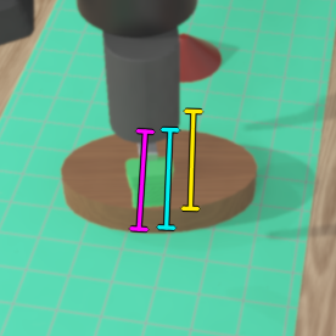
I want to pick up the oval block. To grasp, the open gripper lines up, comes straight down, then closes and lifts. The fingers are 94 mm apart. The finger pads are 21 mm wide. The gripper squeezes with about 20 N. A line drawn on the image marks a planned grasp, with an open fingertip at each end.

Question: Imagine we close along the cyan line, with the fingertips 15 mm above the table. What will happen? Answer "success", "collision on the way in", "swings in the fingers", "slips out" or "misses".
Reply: success
